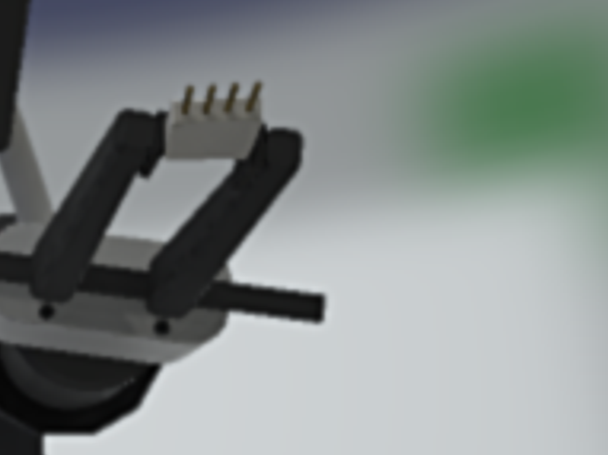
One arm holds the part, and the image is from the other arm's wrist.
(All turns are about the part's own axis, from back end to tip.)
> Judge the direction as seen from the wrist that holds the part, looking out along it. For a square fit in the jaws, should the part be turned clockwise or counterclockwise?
Counterclockwise
